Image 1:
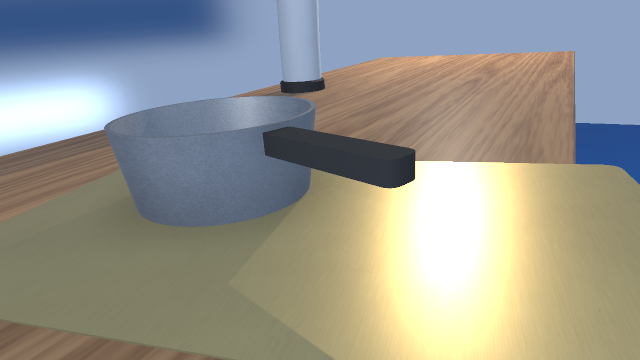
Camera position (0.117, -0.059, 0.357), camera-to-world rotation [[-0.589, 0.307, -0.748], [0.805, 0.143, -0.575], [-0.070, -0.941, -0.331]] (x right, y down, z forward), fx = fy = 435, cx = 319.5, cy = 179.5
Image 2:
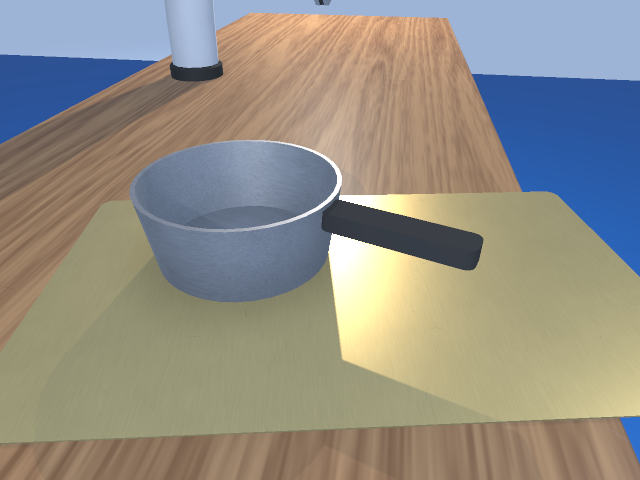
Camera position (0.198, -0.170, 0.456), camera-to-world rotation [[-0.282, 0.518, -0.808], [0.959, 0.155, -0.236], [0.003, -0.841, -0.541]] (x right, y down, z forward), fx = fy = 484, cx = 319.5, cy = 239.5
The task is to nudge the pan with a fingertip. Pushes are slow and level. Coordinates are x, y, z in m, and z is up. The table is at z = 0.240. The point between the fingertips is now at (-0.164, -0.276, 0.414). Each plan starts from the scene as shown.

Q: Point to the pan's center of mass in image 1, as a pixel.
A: (225, 163)

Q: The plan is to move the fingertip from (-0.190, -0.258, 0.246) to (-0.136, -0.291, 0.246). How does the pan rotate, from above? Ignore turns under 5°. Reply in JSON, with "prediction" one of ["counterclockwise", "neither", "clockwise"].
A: {"prediction": "neither"}

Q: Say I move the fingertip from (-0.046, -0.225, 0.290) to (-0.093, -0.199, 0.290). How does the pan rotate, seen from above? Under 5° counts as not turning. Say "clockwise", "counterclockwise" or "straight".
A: counterclockwise
